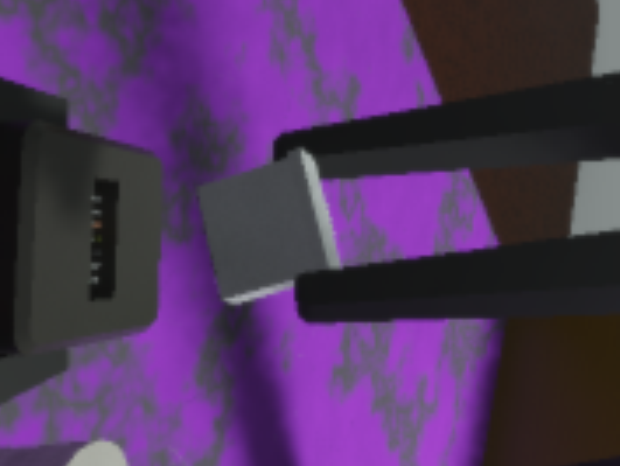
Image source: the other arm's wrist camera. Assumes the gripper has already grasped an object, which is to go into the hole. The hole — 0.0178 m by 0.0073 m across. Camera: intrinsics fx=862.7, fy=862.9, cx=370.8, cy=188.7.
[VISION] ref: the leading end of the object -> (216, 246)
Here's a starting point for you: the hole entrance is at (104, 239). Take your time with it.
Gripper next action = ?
Swing the object's tail end 17 degrees toward the bottom of the picture, pivoting on its leading end. Turn it 6 degrees anticlockwise, as seen from its tail end. Shift the object 0.8 mm toward the top of the picture and 2.1 mm nearer to the camera. Then slide it straight in.

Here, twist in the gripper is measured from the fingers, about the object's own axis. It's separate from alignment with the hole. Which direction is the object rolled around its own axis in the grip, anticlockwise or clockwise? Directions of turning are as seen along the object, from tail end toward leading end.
Anticlockwise

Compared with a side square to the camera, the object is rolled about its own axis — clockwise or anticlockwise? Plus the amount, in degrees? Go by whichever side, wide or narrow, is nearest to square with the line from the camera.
13 degrees clockwise

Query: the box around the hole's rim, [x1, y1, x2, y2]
[89, 177, 119, 301]

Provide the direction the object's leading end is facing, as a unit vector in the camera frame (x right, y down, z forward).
[-0.94, 0.29, 0.17]

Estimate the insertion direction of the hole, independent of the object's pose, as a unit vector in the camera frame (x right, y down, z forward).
[-0.98, 0.00, 0.20]

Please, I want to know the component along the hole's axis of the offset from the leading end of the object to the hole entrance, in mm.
16.6

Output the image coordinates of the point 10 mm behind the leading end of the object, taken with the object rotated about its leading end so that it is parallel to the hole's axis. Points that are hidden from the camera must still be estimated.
(281, 247)

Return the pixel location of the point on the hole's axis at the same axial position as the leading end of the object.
(210, 240)

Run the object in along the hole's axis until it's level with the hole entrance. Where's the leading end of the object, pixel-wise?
(111, 244)
